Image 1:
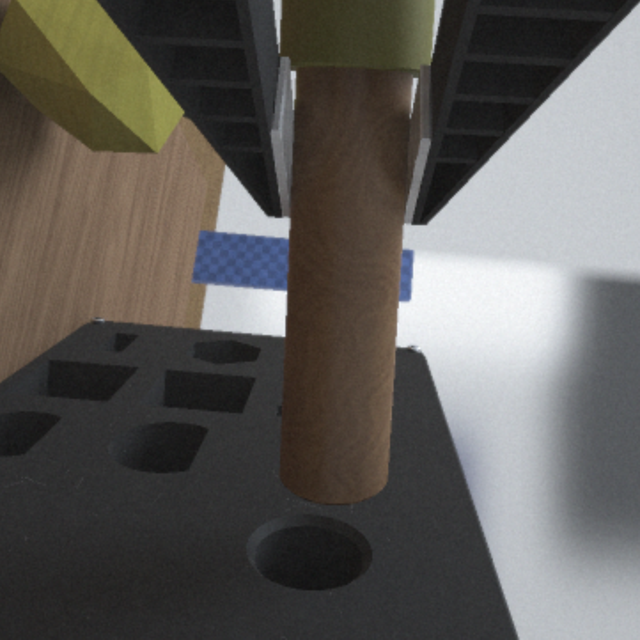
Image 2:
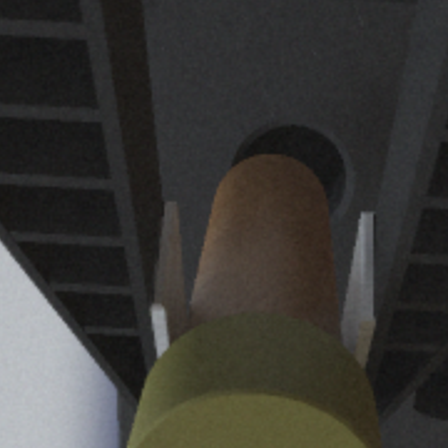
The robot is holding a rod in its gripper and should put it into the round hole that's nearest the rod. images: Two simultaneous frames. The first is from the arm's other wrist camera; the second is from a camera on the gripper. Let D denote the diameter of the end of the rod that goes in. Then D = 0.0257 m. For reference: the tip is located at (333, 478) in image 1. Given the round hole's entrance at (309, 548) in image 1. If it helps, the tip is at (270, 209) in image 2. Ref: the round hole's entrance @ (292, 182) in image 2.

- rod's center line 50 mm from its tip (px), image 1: (344, 272)
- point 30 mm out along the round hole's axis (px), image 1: (320, 428)
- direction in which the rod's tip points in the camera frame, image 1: [-0.05, 0.99, 0.14]
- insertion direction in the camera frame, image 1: [-0.09, 0.99, 0.11]
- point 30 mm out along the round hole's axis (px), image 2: (286, 225)
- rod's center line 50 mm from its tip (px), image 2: (265, 295)
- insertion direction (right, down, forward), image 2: [0.06, -0.52, 0.85]
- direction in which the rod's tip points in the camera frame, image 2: [0.02, -0.50, 0.86]
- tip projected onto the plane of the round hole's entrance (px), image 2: (275, 185)
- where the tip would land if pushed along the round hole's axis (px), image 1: (326, 547)

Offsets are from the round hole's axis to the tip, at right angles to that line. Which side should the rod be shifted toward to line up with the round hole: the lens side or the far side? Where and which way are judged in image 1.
the lens side

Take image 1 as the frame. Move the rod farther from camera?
No

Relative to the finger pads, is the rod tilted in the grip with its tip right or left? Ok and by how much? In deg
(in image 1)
0 deg

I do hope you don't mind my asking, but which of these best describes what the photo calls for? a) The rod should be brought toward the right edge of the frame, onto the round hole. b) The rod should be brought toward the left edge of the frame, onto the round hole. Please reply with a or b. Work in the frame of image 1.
b

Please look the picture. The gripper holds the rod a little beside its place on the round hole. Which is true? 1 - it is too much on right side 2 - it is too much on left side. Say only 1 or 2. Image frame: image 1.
1

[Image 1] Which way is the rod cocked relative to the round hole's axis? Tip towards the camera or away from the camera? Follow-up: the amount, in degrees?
away, 1 deg

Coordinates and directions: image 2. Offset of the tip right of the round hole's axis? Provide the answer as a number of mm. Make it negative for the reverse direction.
-3.9

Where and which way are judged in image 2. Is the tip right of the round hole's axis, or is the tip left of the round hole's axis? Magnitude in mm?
left, 3.9 mm
